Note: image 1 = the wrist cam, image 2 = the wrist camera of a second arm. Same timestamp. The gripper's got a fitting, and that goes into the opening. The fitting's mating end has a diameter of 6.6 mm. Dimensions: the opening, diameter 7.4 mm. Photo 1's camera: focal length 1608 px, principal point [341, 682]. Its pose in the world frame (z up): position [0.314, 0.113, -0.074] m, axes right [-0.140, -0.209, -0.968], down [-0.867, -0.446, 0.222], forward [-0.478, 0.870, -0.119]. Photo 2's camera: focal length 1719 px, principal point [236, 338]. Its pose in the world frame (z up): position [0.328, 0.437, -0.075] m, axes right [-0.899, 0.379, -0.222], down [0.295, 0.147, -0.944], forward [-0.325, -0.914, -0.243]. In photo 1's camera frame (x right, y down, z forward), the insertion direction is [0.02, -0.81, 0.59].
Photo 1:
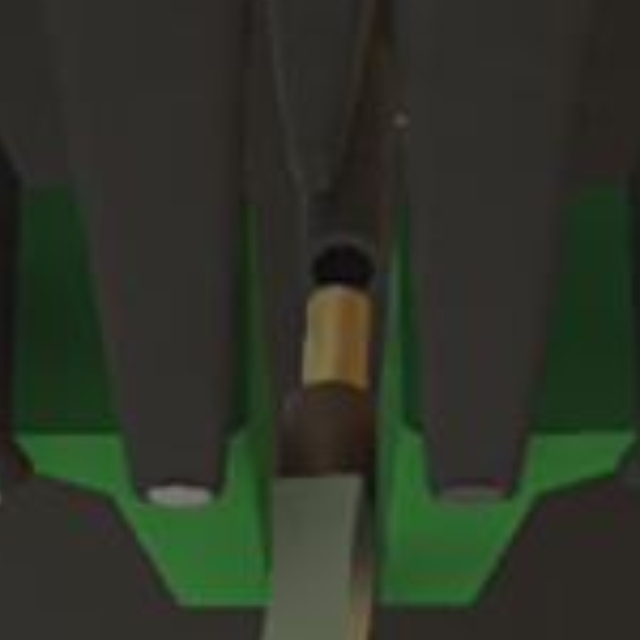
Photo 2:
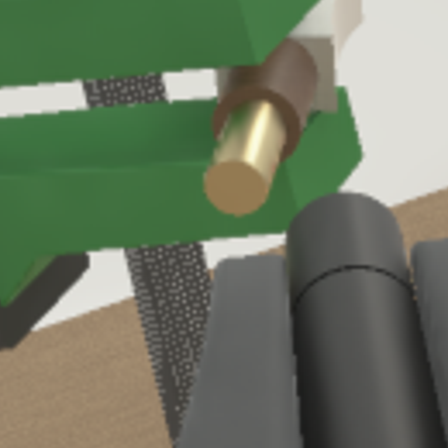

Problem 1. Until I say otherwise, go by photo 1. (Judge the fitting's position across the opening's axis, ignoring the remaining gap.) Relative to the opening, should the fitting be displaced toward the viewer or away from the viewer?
Away from the viewer
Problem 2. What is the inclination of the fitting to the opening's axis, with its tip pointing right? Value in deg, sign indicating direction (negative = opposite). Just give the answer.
1.3
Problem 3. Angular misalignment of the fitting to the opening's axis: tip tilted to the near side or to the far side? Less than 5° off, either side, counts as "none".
near side
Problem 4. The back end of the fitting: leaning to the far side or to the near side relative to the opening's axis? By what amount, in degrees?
far side, 11.8°
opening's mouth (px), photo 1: [343, 270]
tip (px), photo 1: [339, 305]
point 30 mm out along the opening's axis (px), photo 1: [336, 456]
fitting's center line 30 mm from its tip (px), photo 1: [323, 555]
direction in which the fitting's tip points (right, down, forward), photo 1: [0.05, -0.91, 0.41]
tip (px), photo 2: [235, 187]
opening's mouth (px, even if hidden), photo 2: [343, 245]
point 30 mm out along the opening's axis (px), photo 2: [323, 114]
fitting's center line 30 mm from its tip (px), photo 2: [281, 56]
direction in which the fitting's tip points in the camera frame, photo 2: [-0.17, 0.57, -0.80]
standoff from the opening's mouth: 18 mm
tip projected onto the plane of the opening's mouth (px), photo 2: [238, 271]
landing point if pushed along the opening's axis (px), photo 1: [343, 200]
